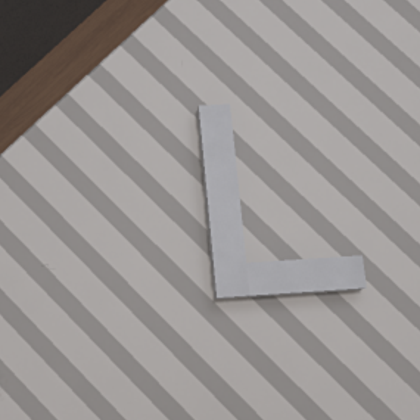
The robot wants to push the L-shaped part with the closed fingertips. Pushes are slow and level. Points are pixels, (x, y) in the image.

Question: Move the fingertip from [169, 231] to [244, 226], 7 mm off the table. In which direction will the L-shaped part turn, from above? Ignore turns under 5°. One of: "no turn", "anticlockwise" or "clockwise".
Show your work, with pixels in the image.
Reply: In the image, it goes mostly right.
The center of mass is at [251, 228].
The push's line passes through the center of mass.
Pushing right, through the center of mass, slides it with almost no turn.
Answer: no turn
